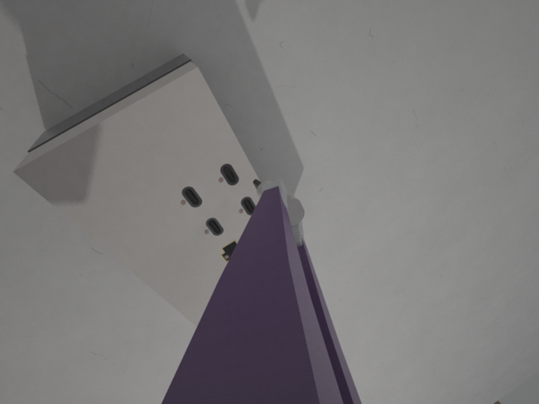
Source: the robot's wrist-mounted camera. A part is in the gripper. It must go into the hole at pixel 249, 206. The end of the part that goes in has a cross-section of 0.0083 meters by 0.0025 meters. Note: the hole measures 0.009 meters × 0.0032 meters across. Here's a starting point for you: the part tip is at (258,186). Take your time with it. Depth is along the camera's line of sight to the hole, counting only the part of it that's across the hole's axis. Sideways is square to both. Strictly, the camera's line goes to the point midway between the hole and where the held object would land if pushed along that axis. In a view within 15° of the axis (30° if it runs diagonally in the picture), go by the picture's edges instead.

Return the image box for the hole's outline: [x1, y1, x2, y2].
[243, 198, 254, 213]
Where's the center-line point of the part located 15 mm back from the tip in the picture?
(276,200)
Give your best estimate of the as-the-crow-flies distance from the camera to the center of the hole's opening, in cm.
14.0 cm
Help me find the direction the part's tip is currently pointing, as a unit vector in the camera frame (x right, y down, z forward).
[-0.51, -0.38, 0.77]
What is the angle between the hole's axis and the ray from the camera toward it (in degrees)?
36
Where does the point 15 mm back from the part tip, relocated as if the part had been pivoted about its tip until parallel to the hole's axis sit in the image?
(270,204)
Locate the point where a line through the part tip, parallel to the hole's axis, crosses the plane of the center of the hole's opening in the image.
(251,177)
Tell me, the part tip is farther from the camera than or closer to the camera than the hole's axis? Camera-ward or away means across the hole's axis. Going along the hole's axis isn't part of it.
Closer
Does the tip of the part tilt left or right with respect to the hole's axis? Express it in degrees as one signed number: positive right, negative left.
-11
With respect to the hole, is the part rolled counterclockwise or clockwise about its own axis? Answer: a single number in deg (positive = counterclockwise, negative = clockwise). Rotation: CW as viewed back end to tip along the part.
0
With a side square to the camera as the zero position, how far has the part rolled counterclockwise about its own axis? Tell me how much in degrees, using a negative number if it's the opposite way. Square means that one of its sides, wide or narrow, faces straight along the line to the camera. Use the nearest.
-21
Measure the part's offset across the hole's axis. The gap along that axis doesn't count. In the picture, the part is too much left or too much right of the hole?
Too much right
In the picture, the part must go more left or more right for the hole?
More left
